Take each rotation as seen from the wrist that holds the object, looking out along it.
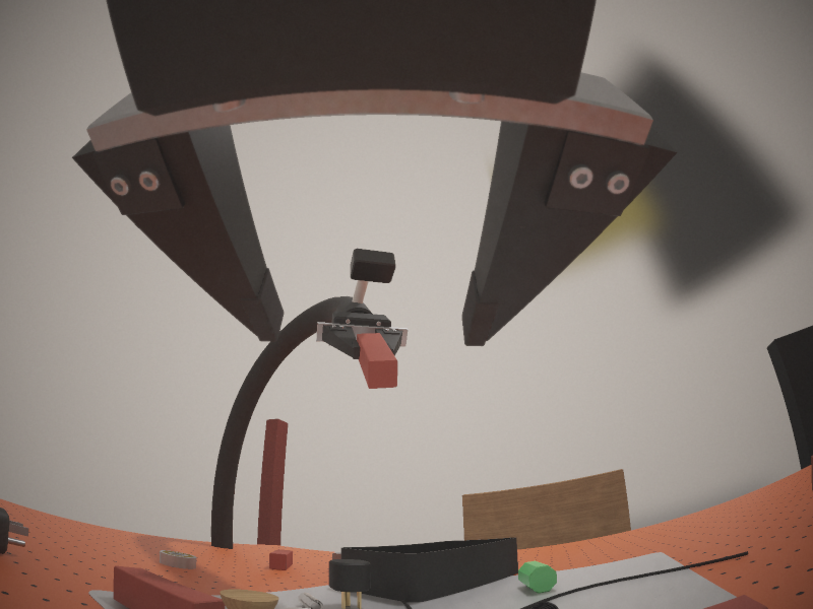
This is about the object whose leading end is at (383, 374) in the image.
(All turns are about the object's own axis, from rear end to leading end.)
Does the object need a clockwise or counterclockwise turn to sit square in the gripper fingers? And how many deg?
6° counterclockwise
